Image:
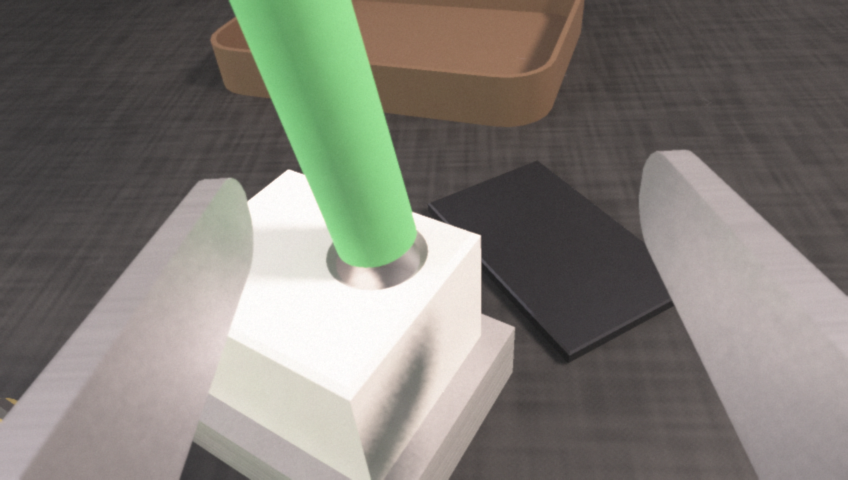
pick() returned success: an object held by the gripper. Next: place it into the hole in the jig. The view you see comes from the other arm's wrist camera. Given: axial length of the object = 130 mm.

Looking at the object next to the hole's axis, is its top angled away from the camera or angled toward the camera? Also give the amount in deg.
0°
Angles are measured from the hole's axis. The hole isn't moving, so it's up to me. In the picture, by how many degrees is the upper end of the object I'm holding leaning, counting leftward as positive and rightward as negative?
8°
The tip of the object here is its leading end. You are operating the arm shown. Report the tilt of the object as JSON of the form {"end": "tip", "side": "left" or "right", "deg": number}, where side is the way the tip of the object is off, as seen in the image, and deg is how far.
{"end": "tip", "side": "right", "deg": 8}
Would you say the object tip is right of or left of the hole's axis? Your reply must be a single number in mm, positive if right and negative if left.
0
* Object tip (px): (376, 237)
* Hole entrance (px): (377, 253)
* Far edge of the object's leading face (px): (372, 211)
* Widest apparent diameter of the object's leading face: 83 px
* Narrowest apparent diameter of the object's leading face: 54 px
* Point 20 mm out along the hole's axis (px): (364, 173)
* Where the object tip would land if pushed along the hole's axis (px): (378, 252)
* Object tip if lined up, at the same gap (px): (374, 238)
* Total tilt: 8°
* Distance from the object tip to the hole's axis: 0 mm
